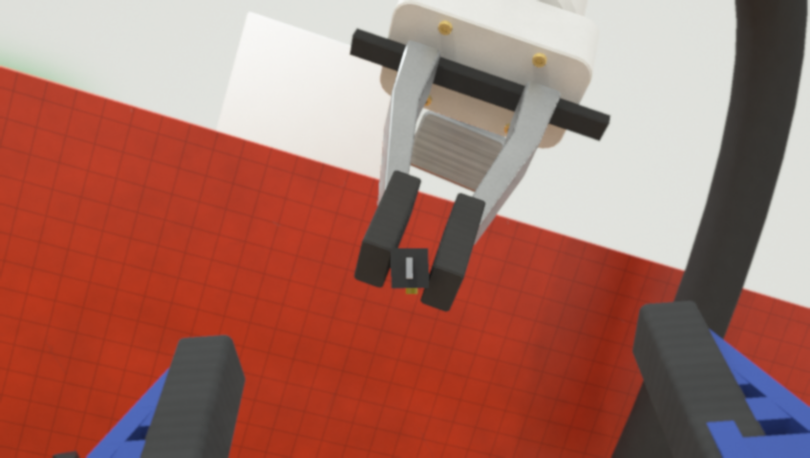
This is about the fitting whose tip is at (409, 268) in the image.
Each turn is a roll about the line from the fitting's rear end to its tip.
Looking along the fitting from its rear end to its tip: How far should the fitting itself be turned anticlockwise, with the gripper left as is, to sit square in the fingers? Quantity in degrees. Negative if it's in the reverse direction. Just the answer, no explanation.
20

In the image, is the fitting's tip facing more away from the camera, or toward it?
Toward

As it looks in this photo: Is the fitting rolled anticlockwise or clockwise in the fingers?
Anticlockwise
